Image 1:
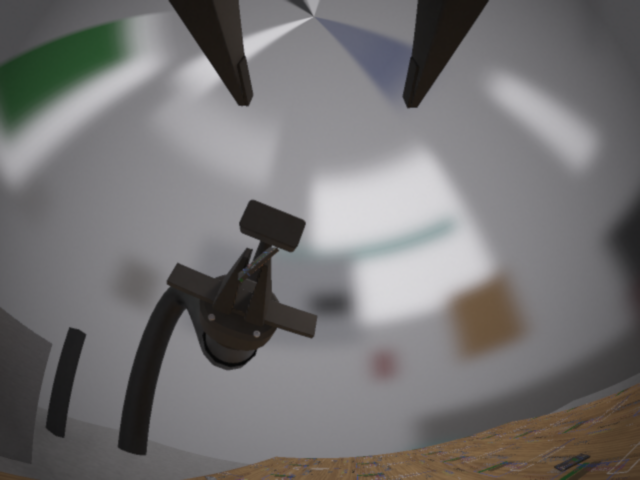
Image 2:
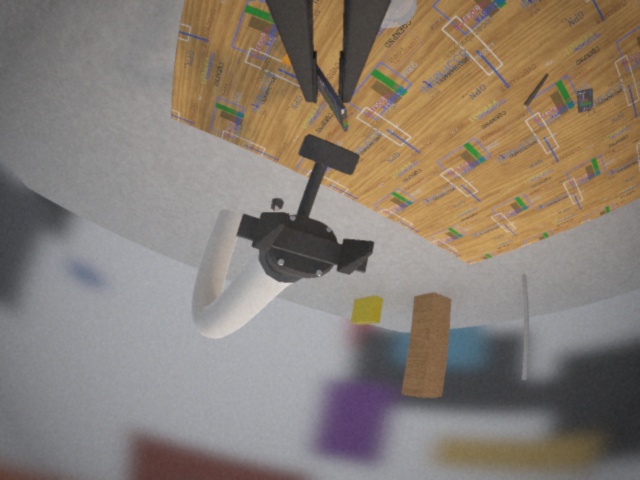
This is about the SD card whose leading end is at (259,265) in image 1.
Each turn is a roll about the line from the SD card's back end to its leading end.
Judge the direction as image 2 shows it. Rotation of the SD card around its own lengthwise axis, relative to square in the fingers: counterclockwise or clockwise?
Counterclockwise
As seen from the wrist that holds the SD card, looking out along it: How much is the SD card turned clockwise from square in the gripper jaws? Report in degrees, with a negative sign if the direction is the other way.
-30
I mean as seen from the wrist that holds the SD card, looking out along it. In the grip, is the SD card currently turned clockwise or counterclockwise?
Counterclockwise
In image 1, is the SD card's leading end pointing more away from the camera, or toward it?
Toward
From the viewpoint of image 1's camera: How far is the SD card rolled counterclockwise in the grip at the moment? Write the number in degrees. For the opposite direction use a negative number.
-30
